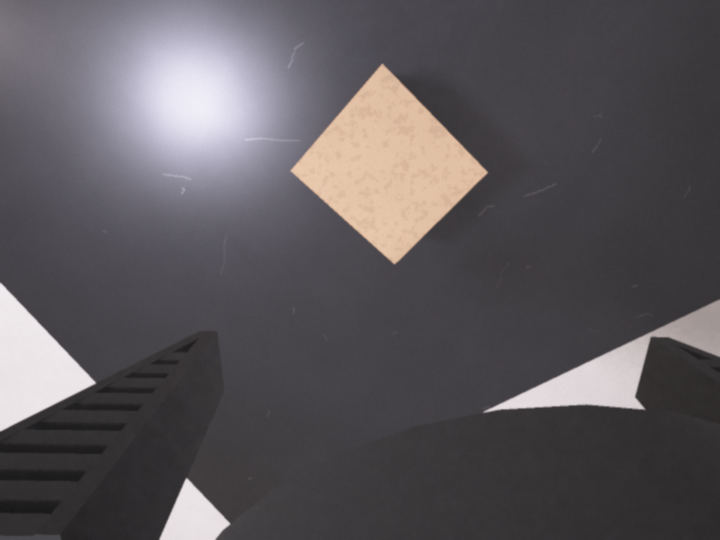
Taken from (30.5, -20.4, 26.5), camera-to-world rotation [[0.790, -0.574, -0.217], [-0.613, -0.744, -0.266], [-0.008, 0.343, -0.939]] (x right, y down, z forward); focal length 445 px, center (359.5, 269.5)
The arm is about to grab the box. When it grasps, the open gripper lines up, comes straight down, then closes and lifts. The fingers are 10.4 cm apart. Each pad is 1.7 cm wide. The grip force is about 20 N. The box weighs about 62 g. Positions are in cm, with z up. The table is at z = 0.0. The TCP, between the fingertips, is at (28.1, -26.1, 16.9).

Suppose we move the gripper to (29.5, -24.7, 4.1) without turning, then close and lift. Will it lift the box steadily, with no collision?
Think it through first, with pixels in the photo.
Open fingertips: (298, 190) and (505, 192)
Their height above the table: 4.1 cm
Way in: clear.
The fingers overlap it by 2.6 cm from their tips.
They meet a corner or a slope.
That's too steep for friction to hold.
Answer: No

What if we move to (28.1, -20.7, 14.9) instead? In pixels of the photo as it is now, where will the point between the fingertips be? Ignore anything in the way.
(300, 178)

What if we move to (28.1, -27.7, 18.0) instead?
(476, 436)

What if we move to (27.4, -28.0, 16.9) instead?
(448, 429)

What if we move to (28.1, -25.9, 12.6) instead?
(408, 289)
